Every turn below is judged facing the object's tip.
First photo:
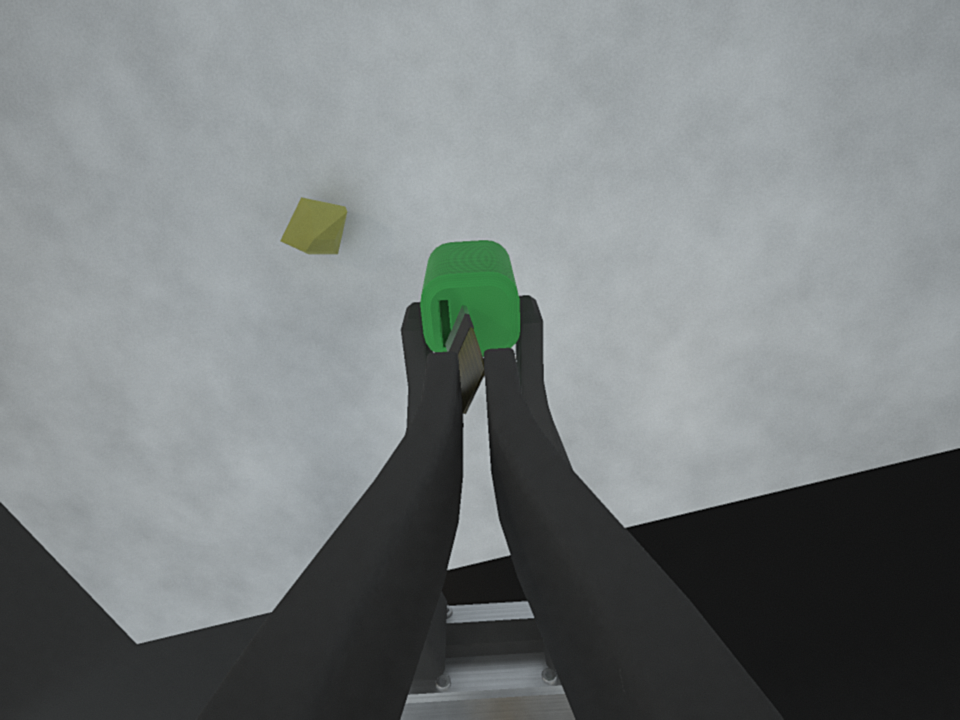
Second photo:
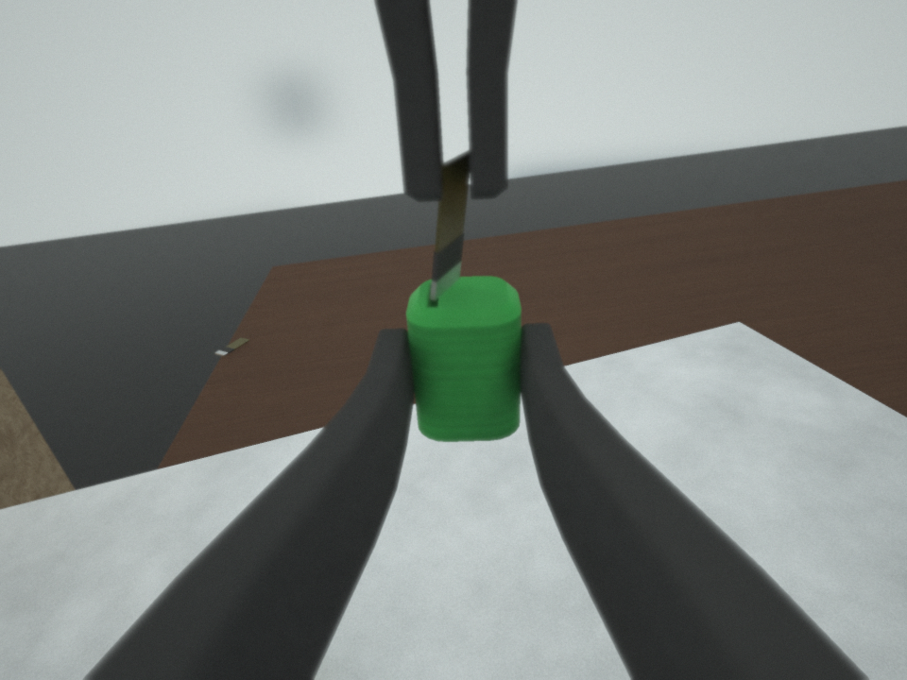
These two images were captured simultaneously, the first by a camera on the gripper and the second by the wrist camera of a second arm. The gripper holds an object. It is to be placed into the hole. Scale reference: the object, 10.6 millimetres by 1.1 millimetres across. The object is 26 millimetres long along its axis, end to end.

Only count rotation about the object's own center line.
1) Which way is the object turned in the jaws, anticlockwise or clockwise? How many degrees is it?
Anticlockwise, 25.8 deg
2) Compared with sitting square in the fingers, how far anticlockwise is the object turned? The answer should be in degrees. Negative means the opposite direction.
25.8
